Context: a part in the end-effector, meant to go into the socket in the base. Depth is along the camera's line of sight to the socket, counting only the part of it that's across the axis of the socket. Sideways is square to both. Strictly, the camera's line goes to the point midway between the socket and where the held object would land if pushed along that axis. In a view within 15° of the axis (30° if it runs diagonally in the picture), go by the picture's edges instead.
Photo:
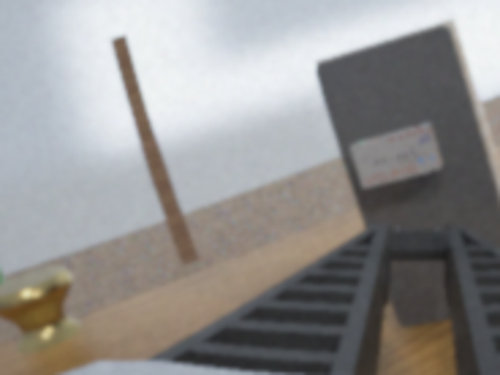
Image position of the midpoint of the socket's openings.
(394, 158)
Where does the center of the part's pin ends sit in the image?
(417, 229)
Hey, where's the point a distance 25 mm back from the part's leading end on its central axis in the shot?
(417, 253)
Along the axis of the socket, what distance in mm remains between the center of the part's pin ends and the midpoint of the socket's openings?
Hard to tell from this far: probably 0 to 10 mm. A closer look would settle it.
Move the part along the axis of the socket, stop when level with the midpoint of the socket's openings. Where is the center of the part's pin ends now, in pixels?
(420, 223)
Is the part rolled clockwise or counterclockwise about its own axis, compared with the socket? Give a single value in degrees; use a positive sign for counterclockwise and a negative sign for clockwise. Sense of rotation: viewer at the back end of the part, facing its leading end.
-17.2
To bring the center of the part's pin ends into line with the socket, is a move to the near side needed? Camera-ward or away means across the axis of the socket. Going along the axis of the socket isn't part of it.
yes
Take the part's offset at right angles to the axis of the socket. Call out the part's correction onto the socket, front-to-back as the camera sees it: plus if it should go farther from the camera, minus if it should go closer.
-15 mm
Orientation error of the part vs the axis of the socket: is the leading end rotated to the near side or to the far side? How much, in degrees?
far side, 7.8°
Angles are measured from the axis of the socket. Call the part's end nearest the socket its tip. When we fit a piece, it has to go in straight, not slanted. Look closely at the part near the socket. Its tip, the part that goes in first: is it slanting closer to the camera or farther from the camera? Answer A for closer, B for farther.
B
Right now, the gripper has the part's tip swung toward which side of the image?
Left
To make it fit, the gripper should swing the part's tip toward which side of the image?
Right
